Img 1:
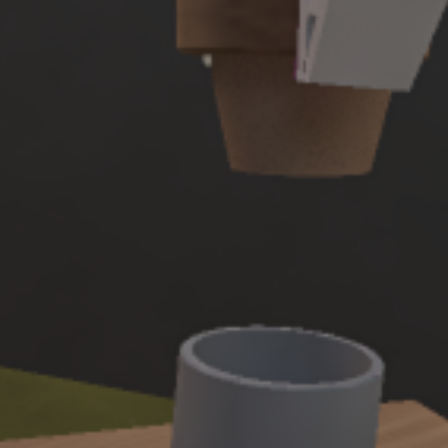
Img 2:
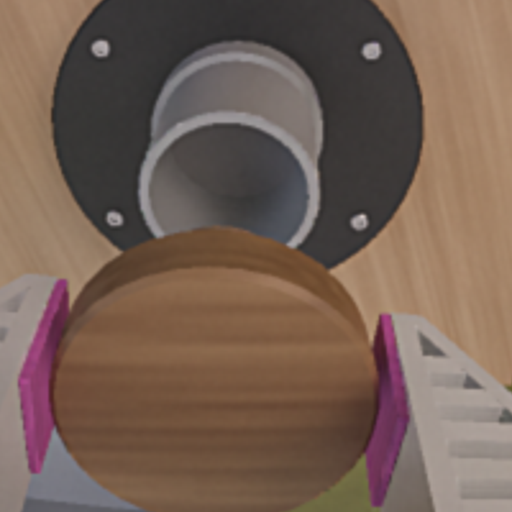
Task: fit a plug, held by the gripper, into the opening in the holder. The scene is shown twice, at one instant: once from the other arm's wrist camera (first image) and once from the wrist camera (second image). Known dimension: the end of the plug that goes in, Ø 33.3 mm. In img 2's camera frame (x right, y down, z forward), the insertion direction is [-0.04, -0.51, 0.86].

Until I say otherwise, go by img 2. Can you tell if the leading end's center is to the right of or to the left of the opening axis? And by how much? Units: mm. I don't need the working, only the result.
right, 0.2 mm
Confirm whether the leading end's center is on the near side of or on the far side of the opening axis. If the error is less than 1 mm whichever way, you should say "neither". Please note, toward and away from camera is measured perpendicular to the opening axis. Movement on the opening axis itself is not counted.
neither
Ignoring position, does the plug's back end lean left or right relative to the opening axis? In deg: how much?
right, 2 degrees
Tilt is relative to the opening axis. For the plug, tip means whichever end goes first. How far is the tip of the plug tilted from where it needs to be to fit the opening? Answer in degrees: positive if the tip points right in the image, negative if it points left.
-2°
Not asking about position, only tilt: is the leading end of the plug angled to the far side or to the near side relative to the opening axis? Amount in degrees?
far side, 4 degrees
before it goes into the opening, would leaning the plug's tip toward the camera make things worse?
no
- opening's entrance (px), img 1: (282, 354)
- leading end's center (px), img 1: (300, 168)
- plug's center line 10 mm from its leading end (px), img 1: (302, 114)
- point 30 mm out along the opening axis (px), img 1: (298, 194)
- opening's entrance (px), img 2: (228, 196)
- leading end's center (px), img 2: (217, 292)
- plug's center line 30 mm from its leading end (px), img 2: (214, 405)
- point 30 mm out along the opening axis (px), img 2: (218, 277)
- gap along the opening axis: 34.8 mm
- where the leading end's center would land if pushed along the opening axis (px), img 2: (229, 197)
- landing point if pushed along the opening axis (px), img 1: (282, 353)
